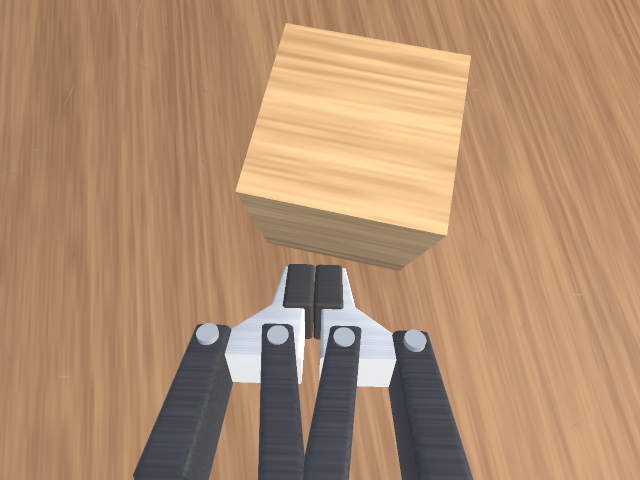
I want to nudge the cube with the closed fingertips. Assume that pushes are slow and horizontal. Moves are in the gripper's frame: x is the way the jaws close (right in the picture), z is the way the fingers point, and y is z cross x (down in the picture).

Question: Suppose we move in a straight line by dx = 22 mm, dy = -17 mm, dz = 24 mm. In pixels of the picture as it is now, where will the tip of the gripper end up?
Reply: (389, 187)

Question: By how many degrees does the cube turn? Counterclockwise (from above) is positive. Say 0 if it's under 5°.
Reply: 18

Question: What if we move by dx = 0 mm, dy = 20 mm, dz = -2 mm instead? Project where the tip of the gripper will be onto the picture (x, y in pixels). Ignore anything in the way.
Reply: (314, 330)

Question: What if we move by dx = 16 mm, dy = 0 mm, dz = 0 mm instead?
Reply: (373, 283)

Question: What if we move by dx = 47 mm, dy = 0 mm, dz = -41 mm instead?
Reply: (553, 448)

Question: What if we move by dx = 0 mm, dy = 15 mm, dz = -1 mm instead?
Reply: (314, 317)
